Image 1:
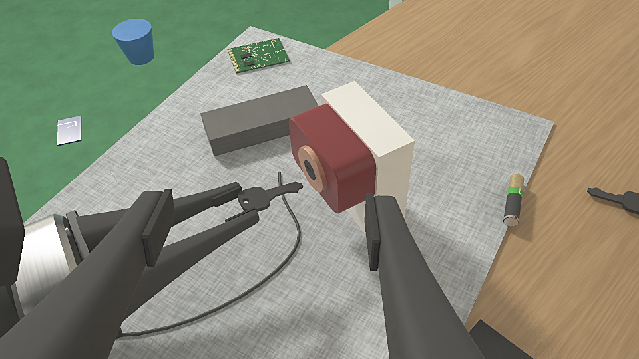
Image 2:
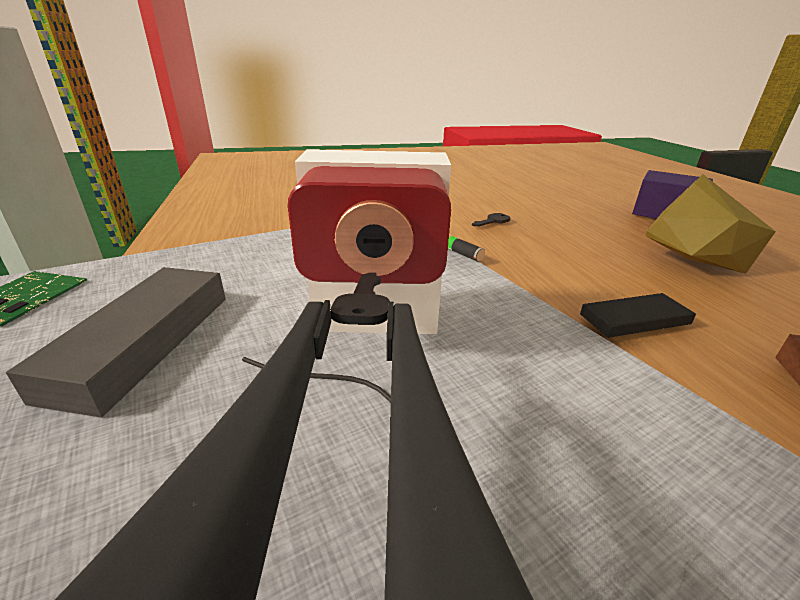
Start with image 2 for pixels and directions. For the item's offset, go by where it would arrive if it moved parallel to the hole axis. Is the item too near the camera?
No
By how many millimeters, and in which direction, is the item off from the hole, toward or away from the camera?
11.7 mm away from the camera
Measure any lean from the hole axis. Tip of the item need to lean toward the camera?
Yes
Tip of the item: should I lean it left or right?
Left.
